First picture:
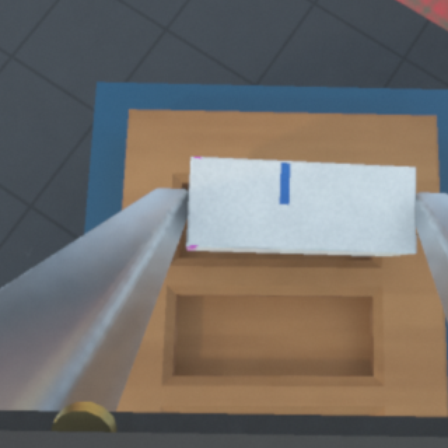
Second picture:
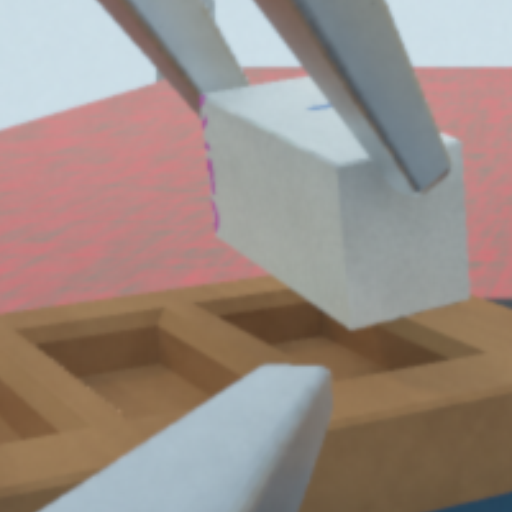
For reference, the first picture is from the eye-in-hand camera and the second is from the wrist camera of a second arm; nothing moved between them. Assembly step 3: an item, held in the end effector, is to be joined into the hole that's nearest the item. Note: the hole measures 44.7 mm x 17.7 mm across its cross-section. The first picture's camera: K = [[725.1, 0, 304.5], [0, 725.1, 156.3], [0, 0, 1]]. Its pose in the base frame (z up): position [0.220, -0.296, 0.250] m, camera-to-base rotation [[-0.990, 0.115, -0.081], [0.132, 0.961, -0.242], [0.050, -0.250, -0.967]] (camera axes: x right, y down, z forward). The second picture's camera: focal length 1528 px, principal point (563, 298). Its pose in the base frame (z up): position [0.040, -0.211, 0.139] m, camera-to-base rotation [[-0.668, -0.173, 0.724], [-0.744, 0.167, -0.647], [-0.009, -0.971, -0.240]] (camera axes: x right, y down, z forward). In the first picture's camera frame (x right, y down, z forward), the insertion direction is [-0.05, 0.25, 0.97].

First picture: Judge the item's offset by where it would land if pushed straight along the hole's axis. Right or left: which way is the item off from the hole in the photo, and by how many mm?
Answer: Right, 3.0 mm
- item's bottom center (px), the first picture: (290, 214)
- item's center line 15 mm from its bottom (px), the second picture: (325, 161)
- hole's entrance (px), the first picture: (276, 219)
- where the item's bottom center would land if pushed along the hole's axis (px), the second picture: (338, 331)
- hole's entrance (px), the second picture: (330, 326)
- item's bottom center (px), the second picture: (335, 267)
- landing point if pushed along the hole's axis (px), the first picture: (289, 221)
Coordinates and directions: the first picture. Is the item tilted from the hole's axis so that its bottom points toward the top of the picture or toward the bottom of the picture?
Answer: up
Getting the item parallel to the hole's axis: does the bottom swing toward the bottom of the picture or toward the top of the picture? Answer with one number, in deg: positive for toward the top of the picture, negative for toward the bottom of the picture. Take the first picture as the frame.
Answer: -5.2
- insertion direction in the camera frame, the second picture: [0.01, 0.97, 0.24]
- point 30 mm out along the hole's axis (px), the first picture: (278, 193)
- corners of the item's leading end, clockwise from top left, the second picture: (215, 238), (322, 215), (470, 301), (350, 332)
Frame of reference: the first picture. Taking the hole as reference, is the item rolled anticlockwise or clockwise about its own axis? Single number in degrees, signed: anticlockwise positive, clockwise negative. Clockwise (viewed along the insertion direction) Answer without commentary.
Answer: -0.6
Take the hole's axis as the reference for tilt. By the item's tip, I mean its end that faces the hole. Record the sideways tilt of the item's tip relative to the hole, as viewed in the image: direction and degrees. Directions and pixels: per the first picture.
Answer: Left, 5.8°
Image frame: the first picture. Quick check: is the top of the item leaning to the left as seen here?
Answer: No.
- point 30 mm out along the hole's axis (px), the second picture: (320, 110)
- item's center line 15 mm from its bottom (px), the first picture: (300, 208)
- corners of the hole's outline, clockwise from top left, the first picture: (180, 181), (371, 184), (373, 259), (177, 257)
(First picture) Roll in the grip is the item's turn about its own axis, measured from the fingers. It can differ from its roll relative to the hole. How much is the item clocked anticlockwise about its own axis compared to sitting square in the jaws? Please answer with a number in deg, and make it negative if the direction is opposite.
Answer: -0.5
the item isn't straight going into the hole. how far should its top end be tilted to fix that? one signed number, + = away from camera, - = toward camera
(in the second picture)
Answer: +7.5°
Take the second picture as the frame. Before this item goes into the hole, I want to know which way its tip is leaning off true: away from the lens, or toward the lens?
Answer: Away from the lens
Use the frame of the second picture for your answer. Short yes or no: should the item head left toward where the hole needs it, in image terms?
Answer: Yes
